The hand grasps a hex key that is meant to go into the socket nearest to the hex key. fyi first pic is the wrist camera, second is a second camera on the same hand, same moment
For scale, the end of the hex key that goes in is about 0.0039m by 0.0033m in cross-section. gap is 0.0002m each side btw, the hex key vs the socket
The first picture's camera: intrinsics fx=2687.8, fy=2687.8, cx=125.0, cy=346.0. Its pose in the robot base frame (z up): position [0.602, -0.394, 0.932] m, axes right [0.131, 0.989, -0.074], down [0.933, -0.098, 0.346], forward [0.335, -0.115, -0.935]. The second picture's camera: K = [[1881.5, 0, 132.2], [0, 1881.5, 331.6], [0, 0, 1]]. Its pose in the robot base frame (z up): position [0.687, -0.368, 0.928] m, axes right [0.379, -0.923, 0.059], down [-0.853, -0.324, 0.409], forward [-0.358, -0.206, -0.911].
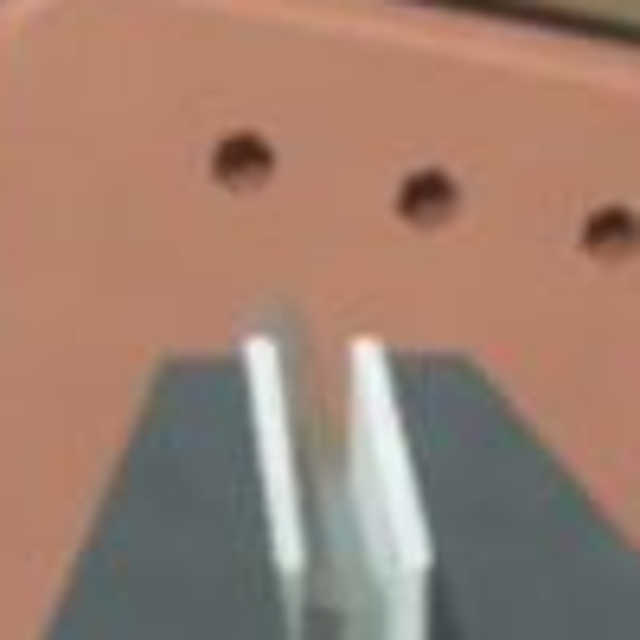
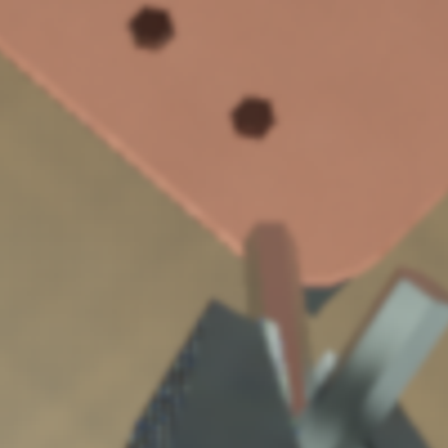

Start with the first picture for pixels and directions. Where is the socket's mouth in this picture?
[243, 162]
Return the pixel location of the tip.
[272, 322]
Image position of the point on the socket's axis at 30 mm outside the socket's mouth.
[267, 336]
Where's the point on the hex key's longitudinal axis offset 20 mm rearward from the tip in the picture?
[302, 465]
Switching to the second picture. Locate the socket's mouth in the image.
[253, 118]
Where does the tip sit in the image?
[269, 241]
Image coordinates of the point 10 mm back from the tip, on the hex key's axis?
[274, 293]
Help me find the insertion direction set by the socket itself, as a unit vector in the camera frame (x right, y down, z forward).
[0.00, -0.36, 0.93]
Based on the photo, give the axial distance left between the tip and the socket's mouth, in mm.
31.1
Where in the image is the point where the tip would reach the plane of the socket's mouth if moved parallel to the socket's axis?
[244, 128]
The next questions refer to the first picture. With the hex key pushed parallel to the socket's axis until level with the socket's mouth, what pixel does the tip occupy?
[246, 144]
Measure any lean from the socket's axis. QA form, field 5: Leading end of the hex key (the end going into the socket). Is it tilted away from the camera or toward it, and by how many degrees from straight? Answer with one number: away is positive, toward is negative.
2°
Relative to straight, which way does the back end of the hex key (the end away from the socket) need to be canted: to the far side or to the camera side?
Far side
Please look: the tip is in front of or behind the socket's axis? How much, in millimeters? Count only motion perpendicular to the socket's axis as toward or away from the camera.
1.1 mm in front
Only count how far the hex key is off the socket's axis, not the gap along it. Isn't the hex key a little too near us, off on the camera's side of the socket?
Yes
